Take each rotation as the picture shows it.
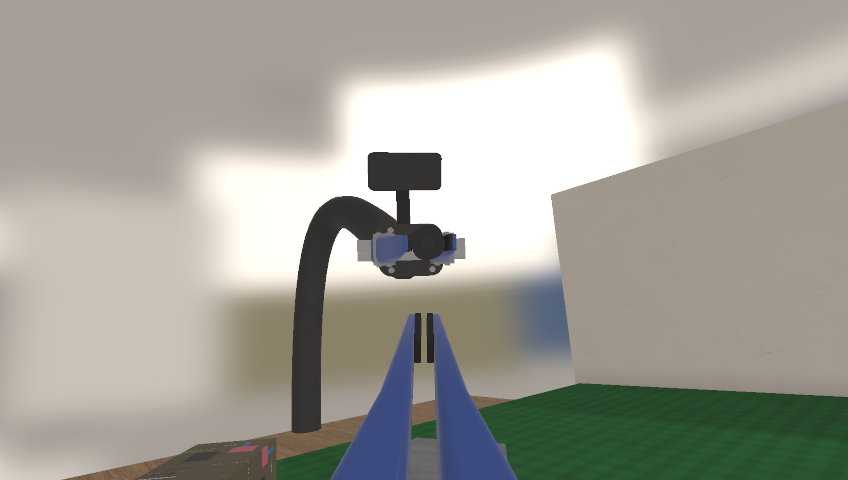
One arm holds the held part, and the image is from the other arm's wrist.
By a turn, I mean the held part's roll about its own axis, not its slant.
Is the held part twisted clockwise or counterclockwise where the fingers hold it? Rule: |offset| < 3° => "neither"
counterclockwise
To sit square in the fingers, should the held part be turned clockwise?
yes
